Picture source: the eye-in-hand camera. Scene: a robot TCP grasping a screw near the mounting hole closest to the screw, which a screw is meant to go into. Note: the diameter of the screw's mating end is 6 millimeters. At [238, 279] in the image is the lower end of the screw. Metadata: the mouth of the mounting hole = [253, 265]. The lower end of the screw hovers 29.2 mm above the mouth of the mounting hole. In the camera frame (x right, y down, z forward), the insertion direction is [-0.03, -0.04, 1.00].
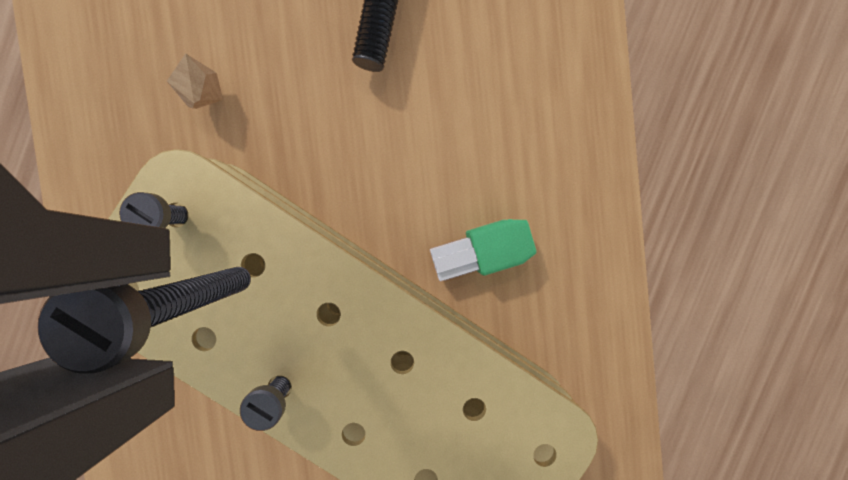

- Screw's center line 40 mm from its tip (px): [100, 323]
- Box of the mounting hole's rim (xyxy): [240, 252, 265, 277]
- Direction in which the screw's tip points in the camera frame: [-0.03, -0.04, 1.00]
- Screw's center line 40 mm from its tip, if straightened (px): [100, 323]
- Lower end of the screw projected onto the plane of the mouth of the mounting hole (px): [281, 265]
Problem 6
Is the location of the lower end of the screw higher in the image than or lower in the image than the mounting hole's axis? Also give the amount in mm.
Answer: Lower, 2.5 mm
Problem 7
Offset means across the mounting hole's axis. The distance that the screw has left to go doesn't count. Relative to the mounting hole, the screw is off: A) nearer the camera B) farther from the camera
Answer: A
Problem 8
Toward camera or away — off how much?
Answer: 8.2 mm toward the camera.
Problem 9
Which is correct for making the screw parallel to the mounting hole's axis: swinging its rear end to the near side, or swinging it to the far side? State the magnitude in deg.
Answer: 0°
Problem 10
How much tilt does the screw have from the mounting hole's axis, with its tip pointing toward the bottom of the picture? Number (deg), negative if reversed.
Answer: 0
